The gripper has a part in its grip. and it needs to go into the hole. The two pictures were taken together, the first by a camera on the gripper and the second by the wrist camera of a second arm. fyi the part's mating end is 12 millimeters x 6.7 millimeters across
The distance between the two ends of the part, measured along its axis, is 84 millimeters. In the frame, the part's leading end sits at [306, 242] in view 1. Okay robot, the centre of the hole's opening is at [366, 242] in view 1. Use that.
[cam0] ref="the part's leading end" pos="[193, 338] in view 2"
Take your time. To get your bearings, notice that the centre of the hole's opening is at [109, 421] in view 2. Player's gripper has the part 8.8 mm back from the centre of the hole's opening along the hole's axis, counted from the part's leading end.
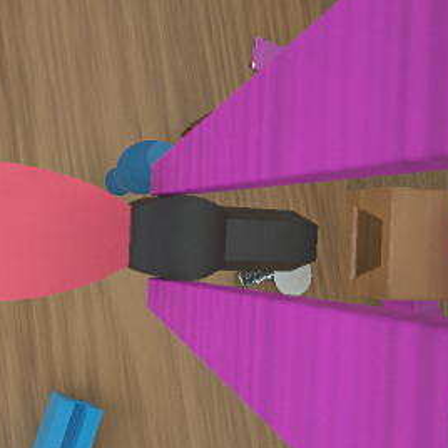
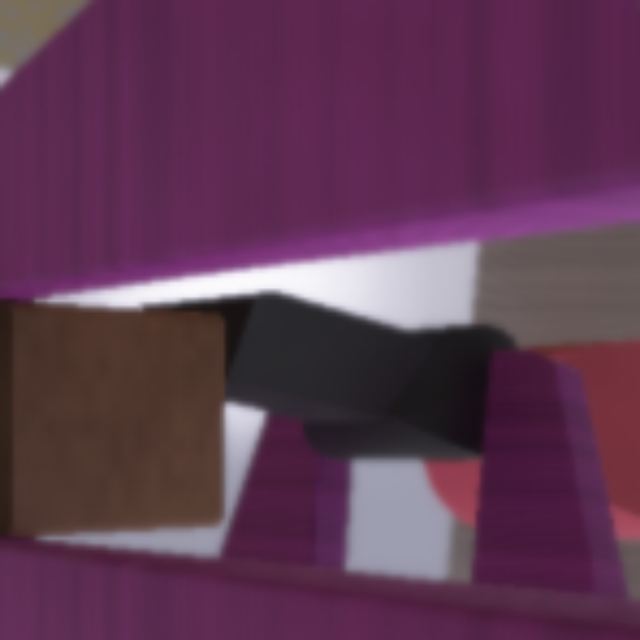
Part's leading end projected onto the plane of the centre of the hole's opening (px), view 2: [113, 334]
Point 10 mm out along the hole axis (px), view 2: [201, 421]
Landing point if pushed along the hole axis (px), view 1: [346, 243]
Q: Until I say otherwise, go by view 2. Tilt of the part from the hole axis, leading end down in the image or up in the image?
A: Up
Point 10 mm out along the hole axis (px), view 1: [319, 241]
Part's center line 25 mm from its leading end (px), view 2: [386, 388]
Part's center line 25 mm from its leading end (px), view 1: [192, 237]
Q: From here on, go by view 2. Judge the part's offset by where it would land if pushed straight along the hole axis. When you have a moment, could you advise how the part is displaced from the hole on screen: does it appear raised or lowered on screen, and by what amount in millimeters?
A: Raised, 6.1 mm
